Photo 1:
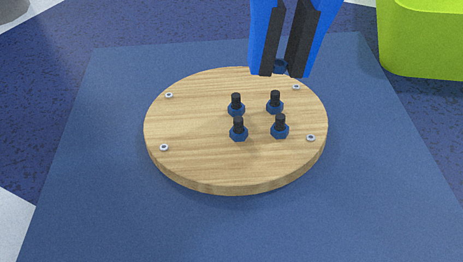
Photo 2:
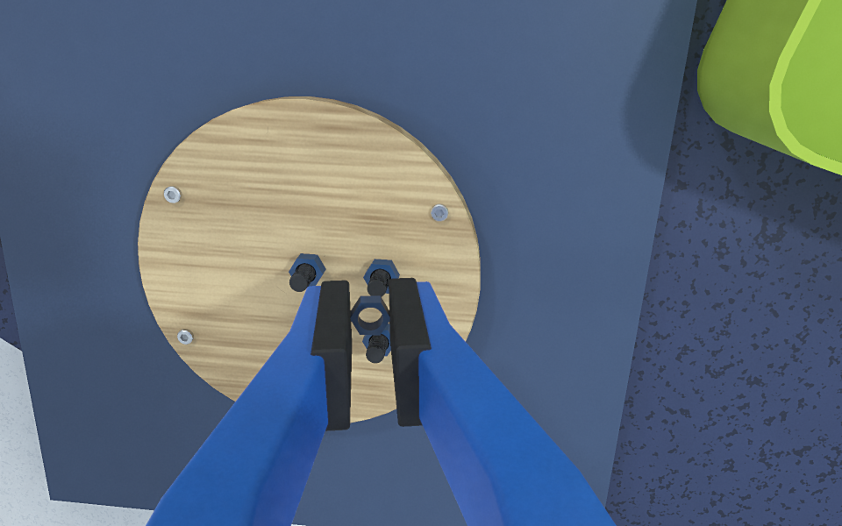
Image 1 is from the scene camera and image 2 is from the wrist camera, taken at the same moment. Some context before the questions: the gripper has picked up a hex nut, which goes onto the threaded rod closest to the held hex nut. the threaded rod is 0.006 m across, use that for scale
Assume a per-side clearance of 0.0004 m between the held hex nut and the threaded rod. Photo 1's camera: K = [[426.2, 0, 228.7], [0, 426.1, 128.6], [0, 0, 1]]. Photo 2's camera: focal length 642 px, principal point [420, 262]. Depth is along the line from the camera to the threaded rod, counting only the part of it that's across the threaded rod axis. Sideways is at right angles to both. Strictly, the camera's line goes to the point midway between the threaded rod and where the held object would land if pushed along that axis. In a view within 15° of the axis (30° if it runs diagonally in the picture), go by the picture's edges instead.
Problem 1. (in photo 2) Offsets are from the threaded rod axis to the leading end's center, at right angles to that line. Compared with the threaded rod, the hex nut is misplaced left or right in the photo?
Right
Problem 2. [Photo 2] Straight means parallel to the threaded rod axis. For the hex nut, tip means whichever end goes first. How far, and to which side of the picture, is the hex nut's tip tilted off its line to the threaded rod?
9.3° to the left
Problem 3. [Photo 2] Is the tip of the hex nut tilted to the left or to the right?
The tip is tilted to the left.
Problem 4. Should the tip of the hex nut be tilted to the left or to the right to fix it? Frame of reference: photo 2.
The tip should be tilted to the right.
